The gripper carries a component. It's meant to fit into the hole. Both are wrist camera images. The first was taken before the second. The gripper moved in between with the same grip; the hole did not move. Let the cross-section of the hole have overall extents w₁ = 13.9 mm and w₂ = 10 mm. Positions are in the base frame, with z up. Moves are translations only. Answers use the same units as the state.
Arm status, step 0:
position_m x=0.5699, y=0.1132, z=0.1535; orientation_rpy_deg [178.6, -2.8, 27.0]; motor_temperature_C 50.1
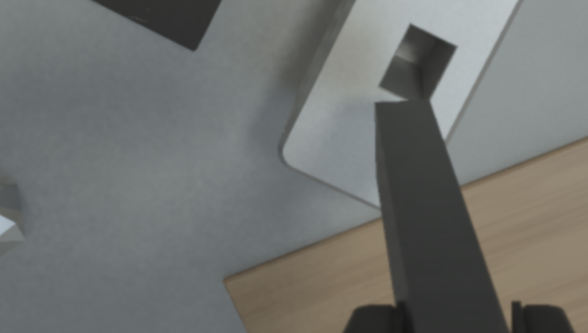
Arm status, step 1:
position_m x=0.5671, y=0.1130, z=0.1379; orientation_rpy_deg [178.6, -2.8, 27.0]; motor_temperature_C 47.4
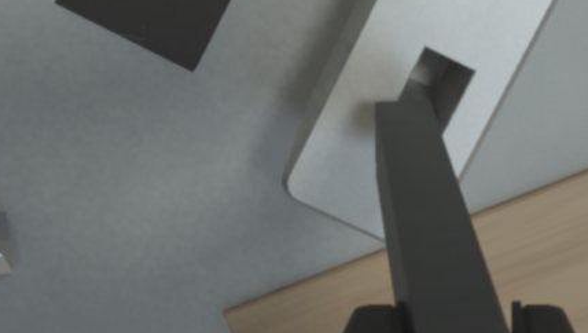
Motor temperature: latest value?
47.4 C
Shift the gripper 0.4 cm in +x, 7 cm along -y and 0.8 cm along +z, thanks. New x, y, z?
x=0.5711, y=0.0430, z=0.1459
